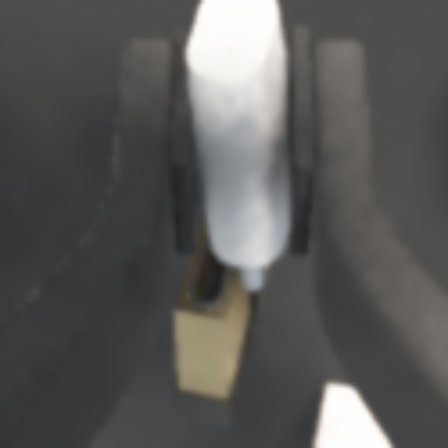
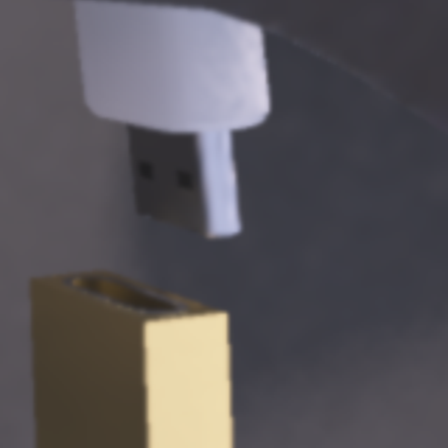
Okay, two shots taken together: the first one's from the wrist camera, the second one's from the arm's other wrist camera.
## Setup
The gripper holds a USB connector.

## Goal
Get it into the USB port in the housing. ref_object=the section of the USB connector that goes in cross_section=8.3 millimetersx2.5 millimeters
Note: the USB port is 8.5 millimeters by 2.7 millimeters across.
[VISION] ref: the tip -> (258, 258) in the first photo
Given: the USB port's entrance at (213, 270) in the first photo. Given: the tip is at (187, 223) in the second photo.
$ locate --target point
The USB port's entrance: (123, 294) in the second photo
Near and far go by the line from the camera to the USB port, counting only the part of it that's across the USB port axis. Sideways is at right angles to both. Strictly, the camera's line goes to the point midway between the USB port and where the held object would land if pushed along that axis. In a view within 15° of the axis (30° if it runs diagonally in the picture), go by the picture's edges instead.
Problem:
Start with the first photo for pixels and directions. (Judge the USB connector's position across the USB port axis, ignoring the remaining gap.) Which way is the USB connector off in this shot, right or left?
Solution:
It's off to the right.

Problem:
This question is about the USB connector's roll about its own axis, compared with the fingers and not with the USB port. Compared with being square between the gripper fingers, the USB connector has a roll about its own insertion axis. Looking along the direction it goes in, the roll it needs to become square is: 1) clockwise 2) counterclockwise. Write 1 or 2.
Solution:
2

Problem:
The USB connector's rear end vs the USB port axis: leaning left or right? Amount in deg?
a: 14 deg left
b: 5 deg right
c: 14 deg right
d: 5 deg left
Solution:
d

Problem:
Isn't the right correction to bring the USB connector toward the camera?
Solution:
No

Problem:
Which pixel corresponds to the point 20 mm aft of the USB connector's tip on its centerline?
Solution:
(244, 138)

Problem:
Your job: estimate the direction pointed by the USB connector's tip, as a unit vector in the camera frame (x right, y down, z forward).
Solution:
[0.09, 0.68, 0.73]

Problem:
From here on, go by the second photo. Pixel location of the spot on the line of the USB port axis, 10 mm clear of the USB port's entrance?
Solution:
(117, 134)

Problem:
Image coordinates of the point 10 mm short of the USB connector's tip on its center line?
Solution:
(170, 67)

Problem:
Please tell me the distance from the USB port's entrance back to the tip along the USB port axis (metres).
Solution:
0.004

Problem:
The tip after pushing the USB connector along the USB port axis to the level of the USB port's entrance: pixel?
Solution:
(189, 286)

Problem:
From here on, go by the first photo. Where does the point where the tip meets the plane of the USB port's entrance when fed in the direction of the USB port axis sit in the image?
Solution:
(258, 278)

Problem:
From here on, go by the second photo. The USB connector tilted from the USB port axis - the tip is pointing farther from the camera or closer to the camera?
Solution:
farther

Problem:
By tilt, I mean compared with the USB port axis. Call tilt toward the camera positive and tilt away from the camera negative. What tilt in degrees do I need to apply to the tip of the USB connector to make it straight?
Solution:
+3°
